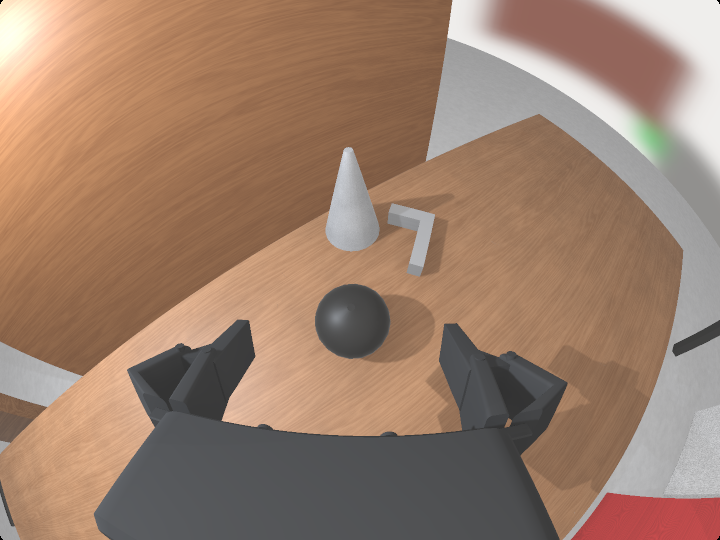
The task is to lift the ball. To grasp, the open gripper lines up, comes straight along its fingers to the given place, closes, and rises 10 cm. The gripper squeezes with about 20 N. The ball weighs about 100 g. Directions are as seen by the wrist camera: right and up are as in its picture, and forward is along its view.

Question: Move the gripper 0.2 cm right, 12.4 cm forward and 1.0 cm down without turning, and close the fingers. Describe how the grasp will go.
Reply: It's held firmly, and lifts cleanly.

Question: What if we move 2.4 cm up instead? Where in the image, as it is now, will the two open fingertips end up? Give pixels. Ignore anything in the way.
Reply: (250, 296) and (443, 299)

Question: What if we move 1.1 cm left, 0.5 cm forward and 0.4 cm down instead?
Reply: (239, 342) and (419, 348)

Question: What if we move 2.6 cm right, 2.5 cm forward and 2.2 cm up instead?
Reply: (304, 296) and (469, 297)

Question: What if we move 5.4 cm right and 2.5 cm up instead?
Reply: (350, 296) and (528, 295)

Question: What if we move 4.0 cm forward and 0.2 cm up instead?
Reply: (273, 323) and (424, 325)

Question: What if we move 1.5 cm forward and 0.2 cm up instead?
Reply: (261, 329) and (434, 332)

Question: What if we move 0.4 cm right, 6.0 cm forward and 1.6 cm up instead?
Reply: (286, 300) and (424, 301)

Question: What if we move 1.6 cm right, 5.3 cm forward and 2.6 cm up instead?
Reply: (299, 286) and (442, 287)
